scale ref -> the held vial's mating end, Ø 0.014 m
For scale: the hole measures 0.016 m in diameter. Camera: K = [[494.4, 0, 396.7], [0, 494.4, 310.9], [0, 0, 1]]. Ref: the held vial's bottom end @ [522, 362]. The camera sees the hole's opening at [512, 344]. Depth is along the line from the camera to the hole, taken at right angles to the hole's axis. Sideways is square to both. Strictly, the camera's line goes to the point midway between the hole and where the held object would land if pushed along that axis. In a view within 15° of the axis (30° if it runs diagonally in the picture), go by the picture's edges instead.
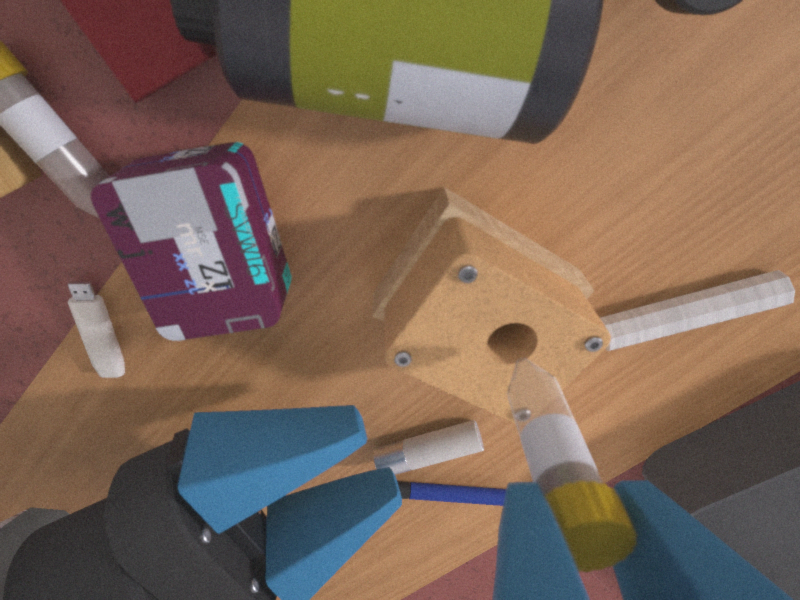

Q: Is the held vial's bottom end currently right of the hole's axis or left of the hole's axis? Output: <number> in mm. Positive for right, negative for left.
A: +1
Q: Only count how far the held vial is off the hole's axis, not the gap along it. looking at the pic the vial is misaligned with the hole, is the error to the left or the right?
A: to the right
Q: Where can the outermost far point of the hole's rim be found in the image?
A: [519, 362]
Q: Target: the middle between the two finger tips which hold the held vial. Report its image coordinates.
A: [569, 502]
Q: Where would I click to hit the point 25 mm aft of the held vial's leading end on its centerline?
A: [545, 424]
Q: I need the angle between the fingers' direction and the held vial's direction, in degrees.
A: 0.3
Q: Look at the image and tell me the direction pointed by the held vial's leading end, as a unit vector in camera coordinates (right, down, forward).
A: [-0.02, -0.54, 0.84]
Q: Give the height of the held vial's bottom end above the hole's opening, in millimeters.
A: 10
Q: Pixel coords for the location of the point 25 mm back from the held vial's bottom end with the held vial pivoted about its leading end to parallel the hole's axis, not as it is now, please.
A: [545, 424]
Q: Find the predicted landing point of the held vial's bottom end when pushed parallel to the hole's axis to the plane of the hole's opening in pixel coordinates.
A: [514, 342]
